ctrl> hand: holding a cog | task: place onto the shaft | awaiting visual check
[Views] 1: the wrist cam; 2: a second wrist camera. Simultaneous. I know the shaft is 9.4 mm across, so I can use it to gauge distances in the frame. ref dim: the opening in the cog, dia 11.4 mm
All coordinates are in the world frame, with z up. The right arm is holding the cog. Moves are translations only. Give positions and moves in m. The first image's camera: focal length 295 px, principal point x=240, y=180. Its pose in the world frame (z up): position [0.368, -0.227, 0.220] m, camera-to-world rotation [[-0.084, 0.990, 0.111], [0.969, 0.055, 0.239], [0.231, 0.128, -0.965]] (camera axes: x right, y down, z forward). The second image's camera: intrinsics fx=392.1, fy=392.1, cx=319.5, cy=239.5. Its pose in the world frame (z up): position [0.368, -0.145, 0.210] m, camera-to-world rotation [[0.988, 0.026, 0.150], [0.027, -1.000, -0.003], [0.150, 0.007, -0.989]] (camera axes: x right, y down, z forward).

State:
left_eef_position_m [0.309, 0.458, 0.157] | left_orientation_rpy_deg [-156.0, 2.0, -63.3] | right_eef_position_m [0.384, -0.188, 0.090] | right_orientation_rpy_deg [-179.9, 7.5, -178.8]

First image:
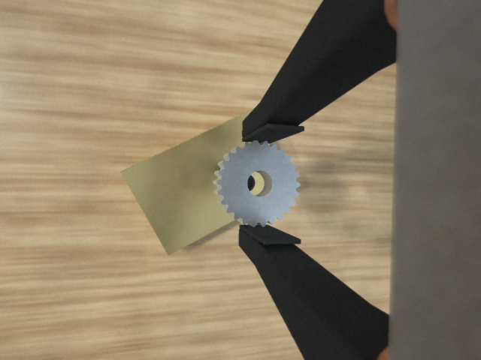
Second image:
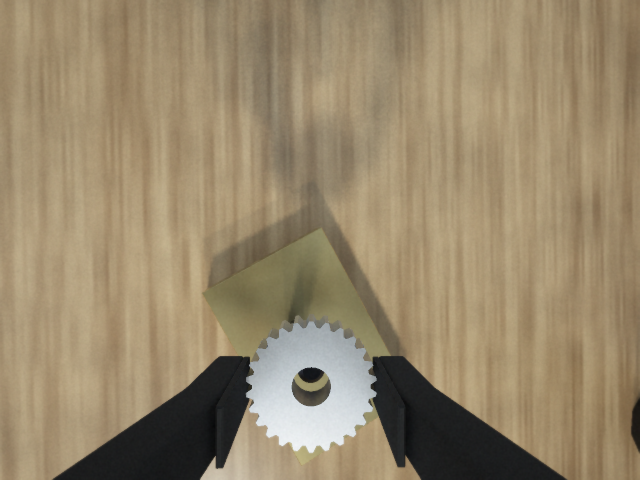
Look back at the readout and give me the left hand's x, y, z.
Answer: [0.309, 0.458, 0.157]
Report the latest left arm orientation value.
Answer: [-156.0, 2.0, -63.3]
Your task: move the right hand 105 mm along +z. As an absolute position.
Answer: [0.384, -0.188, 0.195]
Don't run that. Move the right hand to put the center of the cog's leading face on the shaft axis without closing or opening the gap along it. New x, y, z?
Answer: [0.385, -0.189, 0.090]
